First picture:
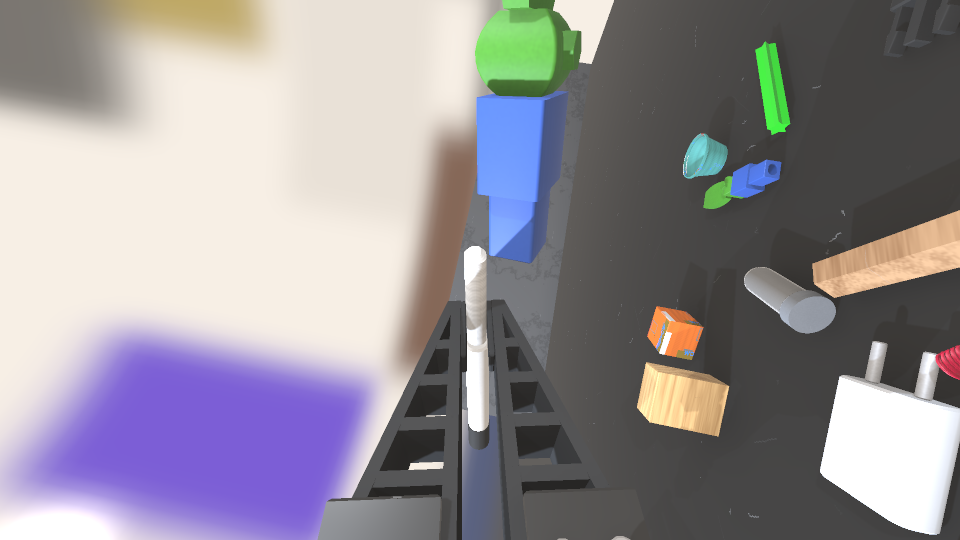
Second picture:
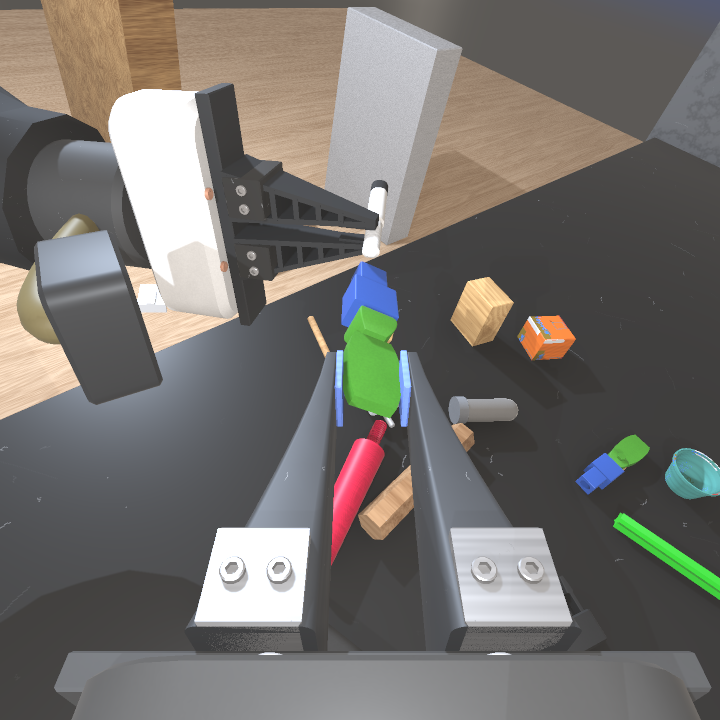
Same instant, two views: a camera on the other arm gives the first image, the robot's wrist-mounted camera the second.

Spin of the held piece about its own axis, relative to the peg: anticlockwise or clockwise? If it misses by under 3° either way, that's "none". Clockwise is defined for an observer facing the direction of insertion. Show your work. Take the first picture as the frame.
Across its leading end, its midline runs from (497, 244) to (539, 252)
Matched to the peg, that would run from (496, 249) to (539, 248)
So it's rolled about 26° clockwise
Answer: clockwise
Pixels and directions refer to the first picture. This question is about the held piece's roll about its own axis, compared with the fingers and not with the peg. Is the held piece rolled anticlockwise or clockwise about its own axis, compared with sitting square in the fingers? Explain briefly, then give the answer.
Across its leading end, its midline runs from (497, 244) to (539, 252)
Square in the fingers, that would run from (496, 249) to (539, 248)
So it's rolled about 26° clockwise
Answer: clockwise
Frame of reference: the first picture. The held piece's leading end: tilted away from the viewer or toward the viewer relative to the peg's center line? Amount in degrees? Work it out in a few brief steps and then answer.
If it were straight, the held piece would be seen about 58° from end-on
It's seen about 63° from end-on
Its back end leans 63 - 58 = 5° away from the viewer, so its leading end points toward the viewer
Answer: 5° toward
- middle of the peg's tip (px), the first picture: (475, 250)
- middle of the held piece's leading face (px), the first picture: (518, 248)
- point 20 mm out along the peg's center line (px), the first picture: (473, 167)
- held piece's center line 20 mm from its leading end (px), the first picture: (522, 162)
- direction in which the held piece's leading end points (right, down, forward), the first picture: [0.01, 0.87, 0.50]
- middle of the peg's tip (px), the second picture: (370, 253)
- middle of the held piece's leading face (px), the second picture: (368, 275)
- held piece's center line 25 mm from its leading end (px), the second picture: (369, 308)
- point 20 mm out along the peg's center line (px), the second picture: (367, 277)
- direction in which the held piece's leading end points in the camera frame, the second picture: [0.00, -0.64, 0.77]
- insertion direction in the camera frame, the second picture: [0.08, -0.64, 0.77]
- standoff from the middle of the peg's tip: 0.7 mm
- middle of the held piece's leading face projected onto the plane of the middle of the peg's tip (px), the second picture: (368, 274)
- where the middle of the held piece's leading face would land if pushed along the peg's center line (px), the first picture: (518, 251)
